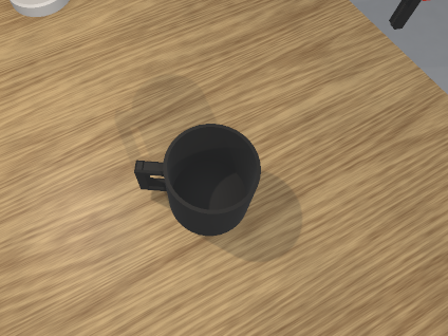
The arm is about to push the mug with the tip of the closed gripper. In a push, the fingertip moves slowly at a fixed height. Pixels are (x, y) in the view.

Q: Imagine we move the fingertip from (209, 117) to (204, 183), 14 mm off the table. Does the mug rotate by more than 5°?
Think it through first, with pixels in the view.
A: In the view, it goes mostly down.
The center of mass is at (204, 184). Projected to the push's height, it's at (203, 191).
The push's line passes through the center of mass.
Pushing down, through the center of mass, slides it with almost no turn.
Answer: No.
